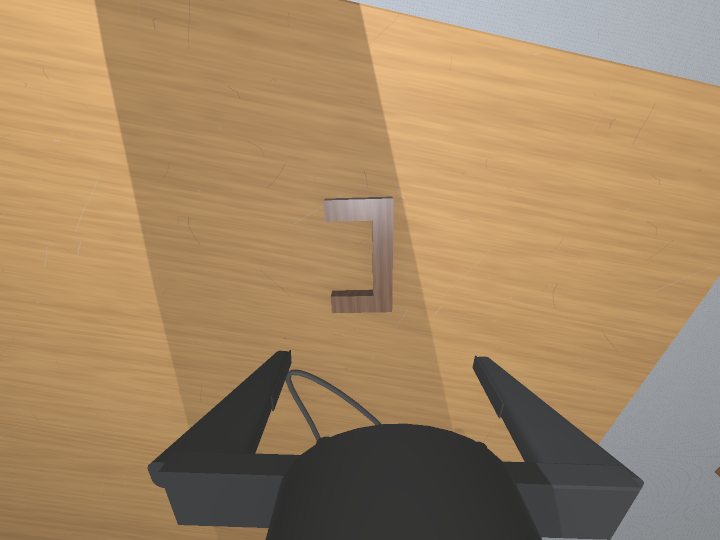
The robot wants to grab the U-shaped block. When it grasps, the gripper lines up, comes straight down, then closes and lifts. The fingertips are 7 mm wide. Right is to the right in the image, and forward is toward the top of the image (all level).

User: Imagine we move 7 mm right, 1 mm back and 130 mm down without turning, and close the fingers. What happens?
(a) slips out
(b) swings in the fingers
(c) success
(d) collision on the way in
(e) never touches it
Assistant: e
